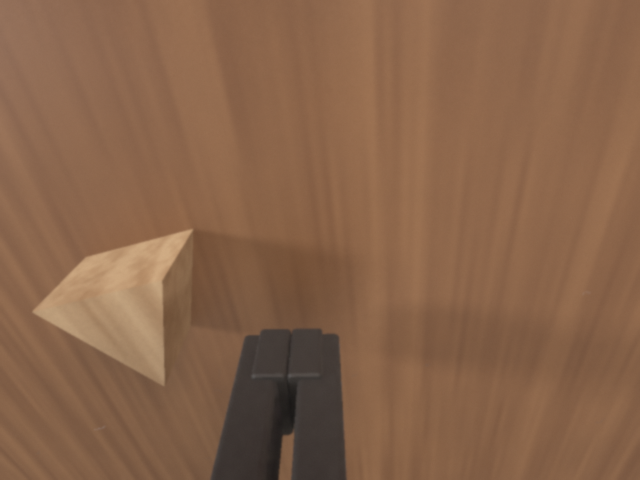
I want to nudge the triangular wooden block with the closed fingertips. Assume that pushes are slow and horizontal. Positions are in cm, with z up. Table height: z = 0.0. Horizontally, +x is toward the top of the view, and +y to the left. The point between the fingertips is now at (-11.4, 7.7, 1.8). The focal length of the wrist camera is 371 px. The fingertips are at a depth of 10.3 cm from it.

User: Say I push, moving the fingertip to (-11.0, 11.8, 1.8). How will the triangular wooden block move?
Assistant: It slides, and turns clockwise by about 50° (seen from above).
